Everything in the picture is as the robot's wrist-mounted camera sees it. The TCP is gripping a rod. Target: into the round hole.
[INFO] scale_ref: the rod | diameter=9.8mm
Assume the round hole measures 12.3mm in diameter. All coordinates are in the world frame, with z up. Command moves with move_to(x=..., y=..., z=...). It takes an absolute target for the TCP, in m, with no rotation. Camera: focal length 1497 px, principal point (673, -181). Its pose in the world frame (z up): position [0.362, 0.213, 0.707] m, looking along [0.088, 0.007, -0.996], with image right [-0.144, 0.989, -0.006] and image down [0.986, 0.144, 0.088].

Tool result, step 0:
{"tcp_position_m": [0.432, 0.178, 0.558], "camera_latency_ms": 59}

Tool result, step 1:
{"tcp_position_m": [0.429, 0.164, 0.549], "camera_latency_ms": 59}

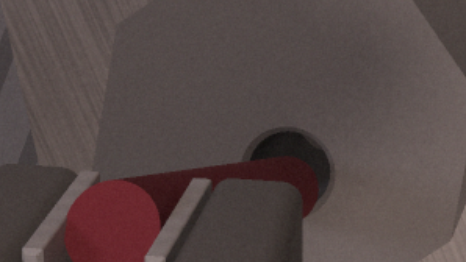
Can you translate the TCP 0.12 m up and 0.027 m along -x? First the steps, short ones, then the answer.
Now at [0.429, 0.164, 0.549]
Move by [-0.027, 0.000, 0.120]
x: 0.429 - 0.027 = 0.402
y: 0.164 + 0.000 = 0.164
z: 0.549 + 0.120 = 0.669
=> move_to(x=0.402, y=0.164, z=0.669)

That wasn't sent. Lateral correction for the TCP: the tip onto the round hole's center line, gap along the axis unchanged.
move_to(x=0.428, y=0.163, z=0.549)
